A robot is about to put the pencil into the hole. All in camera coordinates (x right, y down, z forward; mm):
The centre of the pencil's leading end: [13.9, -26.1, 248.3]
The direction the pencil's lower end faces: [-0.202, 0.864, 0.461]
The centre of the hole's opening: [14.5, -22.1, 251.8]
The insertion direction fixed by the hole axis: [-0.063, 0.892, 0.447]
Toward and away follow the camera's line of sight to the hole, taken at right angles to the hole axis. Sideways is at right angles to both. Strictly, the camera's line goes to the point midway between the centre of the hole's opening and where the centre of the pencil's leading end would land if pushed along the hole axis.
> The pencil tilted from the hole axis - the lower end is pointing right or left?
left
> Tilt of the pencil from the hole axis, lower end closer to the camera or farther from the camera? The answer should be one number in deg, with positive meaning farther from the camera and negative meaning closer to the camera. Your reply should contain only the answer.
1
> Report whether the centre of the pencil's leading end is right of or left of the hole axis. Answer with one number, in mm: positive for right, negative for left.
-1
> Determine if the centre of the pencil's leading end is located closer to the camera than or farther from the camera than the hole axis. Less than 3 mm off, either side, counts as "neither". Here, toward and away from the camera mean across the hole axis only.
neither
